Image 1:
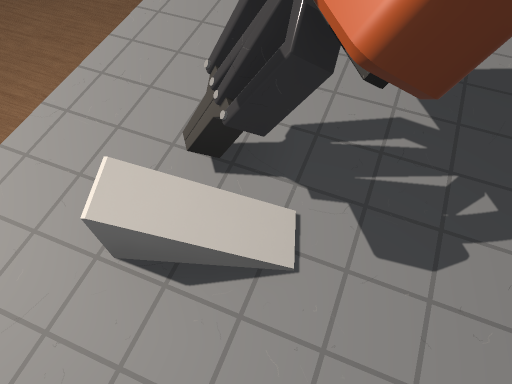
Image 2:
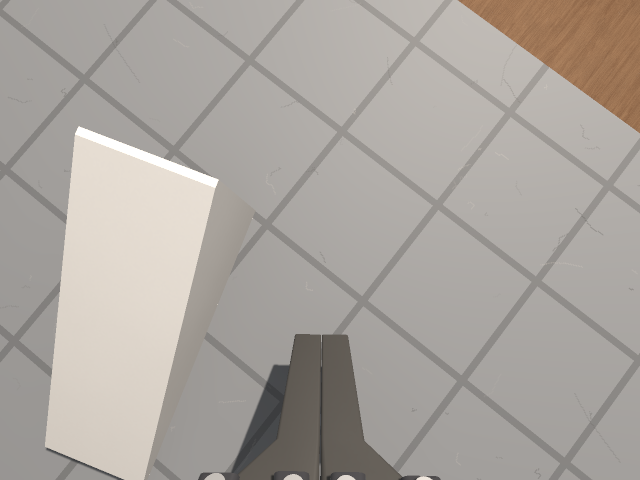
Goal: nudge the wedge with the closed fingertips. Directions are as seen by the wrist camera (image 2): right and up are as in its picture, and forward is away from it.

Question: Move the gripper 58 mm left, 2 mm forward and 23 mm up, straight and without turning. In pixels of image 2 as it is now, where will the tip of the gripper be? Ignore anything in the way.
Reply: (137, 283)

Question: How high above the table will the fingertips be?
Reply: 9 mm

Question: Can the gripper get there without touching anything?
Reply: No

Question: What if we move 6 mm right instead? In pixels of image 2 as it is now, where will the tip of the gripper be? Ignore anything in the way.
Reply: (339, 360)

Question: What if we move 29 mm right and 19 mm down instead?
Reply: (416, 423)

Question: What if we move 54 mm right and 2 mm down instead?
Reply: (494, 365)
